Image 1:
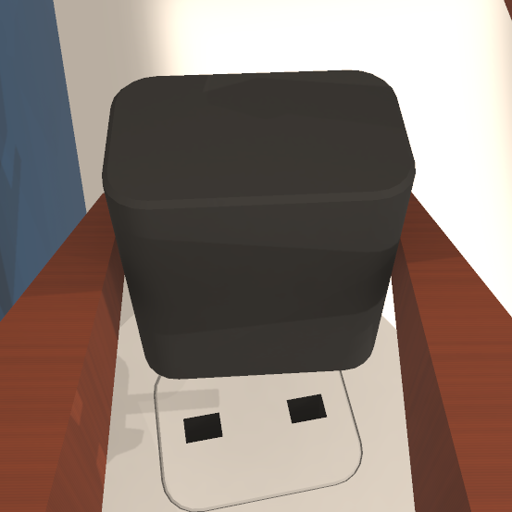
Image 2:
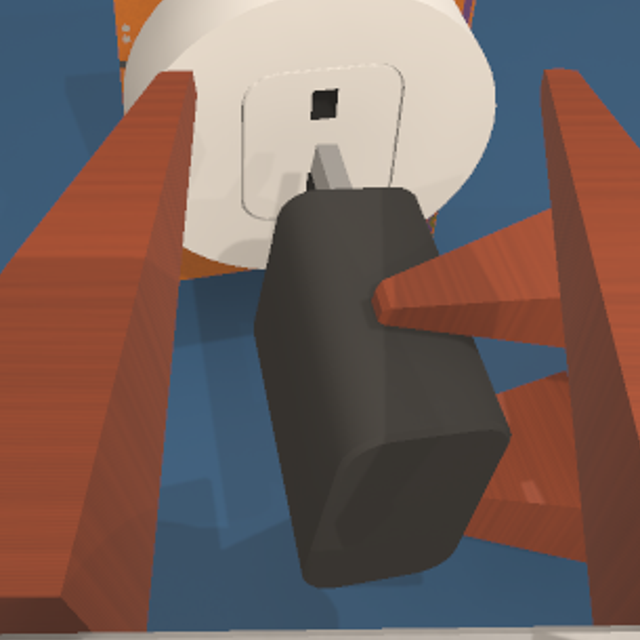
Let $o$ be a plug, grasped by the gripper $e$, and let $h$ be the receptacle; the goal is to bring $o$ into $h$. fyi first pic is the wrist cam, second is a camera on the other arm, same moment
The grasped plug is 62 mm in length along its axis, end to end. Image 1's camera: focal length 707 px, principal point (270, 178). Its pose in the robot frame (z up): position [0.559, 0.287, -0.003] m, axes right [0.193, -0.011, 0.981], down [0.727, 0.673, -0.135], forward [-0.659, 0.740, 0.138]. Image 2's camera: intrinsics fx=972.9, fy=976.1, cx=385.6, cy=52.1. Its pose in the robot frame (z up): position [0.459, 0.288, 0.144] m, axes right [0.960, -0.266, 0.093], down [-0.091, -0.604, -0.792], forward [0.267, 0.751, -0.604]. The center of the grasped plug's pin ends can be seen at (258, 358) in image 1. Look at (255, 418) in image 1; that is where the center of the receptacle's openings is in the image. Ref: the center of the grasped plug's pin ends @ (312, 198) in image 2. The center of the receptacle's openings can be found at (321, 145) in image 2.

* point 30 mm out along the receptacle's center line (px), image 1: (254, 346)
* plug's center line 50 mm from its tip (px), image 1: (257, 191)
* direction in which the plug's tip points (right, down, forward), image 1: [-0.01, 0.67, 0.74]
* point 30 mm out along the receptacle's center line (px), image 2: (357, 257)
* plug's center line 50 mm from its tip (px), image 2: (382, 435)
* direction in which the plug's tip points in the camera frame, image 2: [-0.27, -0.60, 0.75]
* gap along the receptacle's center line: 15.6 mm
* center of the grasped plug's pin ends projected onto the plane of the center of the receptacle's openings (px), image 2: (296, 142)
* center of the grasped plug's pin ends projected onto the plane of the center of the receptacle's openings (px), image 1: (258, 393)
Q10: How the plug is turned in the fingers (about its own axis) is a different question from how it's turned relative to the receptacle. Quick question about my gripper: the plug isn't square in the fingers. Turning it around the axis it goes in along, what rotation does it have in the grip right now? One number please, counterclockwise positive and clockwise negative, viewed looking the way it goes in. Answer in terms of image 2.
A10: 3°
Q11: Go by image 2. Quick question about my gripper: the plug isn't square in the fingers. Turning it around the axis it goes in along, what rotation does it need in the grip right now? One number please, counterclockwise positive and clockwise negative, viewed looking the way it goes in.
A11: -3°
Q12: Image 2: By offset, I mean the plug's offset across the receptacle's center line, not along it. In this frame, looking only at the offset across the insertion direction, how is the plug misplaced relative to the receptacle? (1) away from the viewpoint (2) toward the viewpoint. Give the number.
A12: 2
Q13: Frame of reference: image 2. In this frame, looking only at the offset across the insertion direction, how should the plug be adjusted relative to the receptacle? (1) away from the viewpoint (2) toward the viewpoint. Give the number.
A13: 1
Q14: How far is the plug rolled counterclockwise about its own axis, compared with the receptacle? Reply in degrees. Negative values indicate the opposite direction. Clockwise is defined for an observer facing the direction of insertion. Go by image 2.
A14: -7
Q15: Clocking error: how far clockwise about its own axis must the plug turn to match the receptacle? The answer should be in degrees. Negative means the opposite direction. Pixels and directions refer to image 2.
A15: -7
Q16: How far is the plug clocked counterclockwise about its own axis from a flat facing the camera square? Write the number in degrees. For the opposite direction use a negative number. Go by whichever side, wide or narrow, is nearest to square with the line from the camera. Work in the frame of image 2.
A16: -21
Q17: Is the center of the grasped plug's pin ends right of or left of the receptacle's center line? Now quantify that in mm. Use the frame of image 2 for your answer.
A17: left, 4.6 mm
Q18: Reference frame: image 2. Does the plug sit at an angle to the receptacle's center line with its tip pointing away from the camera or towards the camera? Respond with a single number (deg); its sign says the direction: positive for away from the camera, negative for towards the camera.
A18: 0
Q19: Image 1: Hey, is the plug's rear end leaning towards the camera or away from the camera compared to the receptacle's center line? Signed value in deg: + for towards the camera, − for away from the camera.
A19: 0
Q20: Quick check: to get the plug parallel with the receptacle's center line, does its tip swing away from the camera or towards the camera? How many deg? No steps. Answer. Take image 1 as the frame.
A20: 0 degrees
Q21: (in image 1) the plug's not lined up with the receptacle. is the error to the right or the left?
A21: to the right
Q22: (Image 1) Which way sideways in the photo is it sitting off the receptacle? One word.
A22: right
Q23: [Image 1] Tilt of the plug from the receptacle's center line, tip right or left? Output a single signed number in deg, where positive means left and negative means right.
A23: 0
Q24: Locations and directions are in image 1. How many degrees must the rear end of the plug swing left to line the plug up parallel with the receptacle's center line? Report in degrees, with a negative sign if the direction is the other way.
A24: 0
